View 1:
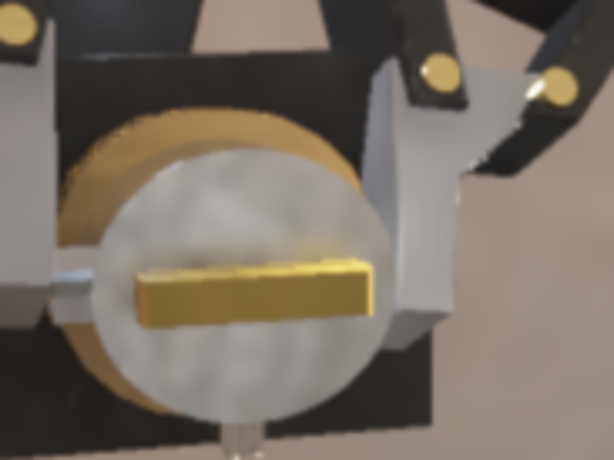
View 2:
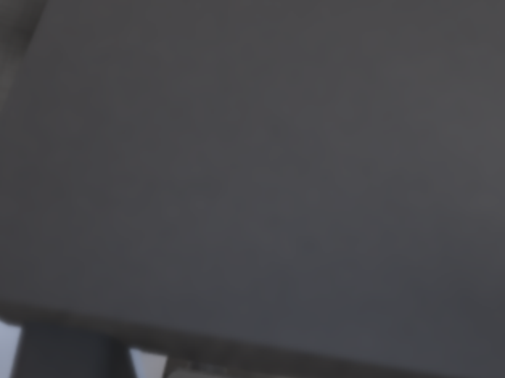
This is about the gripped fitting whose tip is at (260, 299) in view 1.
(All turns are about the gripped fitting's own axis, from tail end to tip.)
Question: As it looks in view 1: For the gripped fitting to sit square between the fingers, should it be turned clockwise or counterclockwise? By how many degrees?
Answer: 8° clockwise
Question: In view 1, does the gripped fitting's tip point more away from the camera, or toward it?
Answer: toward
